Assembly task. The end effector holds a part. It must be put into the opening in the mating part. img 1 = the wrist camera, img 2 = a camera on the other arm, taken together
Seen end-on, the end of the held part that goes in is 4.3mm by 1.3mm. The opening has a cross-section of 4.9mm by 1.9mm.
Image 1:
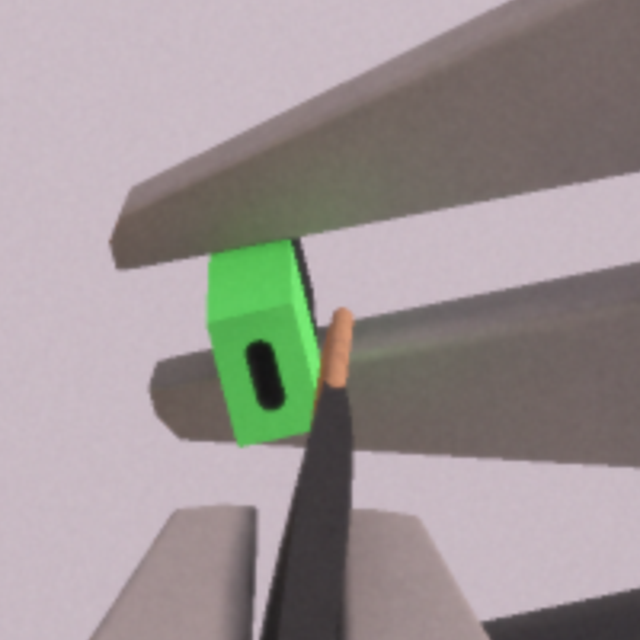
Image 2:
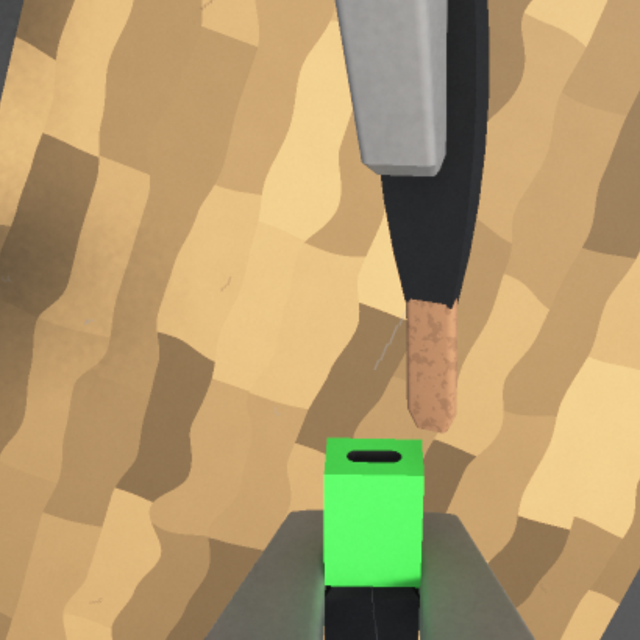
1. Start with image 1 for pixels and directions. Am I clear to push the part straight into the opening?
Not yet. Swing the part's rear end 6 degrees to the right and 3 degrees nearer to the camera, pivoting on its tip. Twist it 27 degrees anticlockwise, as seen from its rear end. Move the part 4.6 mm to the left and 5.5 mm further from the camera. Then guide it straight in.
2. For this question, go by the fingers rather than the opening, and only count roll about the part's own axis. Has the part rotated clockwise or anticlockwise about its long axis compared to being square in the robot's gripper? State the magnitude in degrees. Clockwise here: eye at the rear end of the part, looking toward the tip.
Clockwise, 12 degrees
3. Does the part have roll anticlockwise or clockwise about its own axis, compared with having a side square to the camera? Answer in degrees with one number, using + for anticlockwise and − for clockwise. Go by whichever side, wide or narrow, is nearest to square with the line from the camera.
-6
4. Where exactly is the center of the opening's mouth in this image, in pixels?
[265, 375]
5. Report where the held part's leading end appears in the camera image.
[338, 328]
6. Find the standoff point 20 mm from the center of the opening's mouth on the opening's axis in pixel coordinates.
[268, 530]
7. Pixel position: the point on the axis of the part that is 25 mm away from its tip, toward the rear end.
[306, 559]
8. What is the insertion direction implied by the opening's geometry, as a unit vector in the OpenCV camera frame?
[-0.04, -0.19, 0.98]
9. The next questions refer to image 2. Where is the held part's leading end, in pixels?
[431, 428]
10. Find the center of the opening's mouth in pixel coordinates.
[374, 456]
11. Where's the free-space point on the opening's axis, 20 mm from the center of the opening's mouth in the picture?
[377, 247]
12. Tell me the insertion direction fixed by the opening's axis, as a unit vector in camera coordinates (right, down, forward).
[-0.01, 0.94, 0.34]
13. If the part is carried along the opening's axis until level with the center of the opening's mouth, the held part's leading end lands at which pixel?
[429, 495]
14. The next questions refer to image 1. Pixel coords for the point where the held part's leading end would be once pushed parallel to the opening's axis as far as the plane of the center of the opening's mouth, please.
[334, 287]
